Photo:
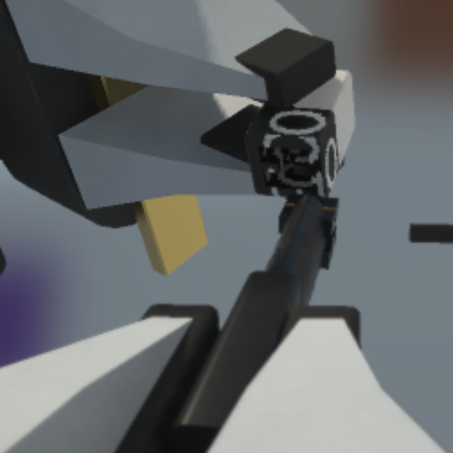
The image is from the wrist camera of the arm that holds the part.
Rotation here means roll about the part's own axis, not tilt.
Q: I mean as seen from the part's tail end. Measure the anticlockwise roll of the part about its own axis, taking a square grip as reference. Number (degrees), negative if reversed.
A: -6
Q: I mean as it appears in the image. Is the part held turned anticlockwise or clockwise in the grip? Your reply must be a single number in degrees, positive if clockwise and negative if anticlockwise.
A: +6
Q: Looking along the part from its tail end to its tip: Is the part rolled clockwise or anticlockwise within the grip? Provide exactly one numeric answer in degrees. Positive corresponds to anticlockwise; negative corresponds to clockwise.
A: -6
